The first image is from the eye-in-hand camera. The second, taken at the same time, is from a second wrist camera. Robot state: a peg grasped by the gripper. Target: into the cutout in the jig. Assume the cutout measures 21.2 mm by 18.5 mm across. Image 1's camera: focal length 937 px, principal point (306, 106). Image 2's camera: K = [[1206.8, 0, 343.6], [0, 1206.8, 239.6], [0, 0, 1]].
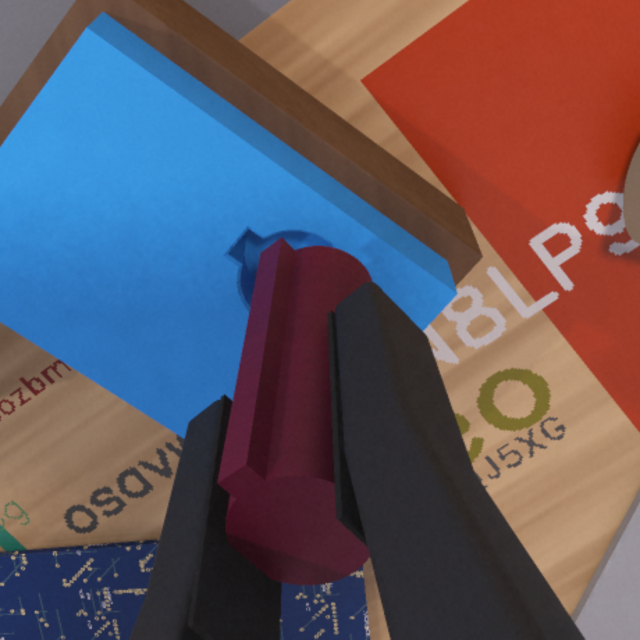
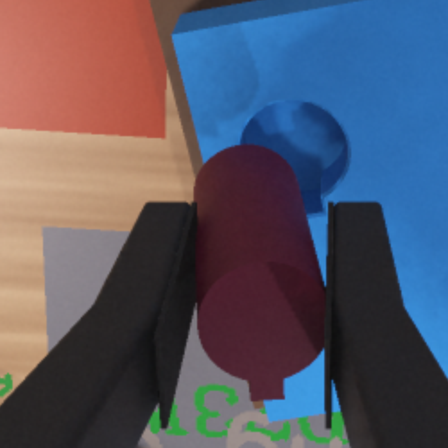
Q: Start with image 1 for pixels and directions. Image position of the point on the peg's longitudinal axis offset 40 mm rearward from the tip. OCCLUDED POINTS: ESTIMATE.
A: (303, 494)

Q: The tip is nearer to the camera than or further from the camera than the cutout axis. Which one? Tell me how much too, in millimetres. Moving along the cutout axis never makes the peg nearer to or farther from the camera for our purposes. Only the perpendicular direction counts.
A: Nearer, 5.8 mm

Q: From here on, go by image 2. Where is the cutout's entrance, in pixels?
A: (293, 153)

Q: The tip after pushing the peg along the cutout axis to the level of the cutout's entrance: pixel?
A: (252, 161)

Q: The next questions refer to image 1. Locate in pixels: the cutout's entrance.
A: (293, 281)

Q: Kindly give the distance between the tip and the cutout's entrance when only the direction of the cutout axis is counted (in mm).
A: 14.1 mm

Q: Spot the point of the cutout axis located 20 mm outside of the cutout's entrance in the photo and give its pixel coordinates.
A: (292, 344)

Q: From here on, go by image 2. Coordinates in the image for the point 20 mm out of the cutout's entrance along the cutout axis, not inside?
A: (288, 201)

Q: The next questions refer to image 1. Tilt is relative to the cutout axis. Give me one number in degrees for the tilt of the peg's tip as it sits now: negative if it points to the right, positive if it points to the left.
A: -3°

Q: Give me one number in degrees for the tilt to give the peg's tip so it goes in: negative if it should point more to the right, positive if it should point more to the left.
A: +3°

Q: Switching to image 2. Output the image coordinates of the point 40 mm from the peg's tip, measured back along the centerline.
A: (262, 304)

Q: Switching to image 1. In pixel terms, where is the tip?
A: (319, 291)

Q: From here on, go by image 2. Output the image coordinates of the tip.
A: (246, 194)

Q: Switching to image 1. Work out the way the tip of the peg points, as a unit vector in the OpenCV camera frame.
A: [0.06, -0.41, 0.91]

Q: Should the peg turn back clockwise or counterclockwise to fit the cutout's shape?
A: counterclockwise

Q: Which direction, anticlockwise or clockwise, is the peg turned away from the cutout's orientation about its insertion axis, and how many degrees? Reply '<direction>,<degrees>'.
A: clockwise,10

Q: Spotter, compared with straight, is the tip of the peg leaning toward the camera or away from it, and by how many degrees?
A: Toward the camera, 7°

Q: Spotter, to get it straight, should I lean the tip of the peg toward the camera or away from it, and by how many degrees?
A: Away from the camera, 7°

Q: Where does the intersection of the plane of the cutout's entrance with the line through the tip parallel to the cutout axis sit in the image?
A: (318, 251)

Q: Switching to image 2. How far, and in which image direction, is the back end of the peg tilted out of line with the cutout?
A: 7° to the right
